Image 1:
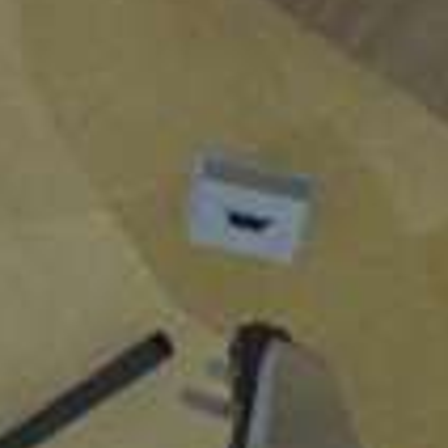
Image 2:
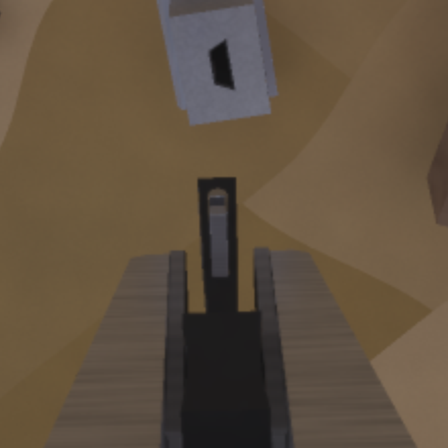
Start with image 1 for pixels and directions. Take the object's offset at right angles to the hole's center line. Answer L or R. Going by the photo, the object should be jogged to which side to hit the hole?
L

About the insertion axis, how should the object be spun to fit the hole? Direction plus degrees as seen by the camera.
CCW 7°

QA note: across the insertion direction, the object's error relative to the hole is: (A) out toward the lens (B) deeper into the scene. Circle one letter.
B
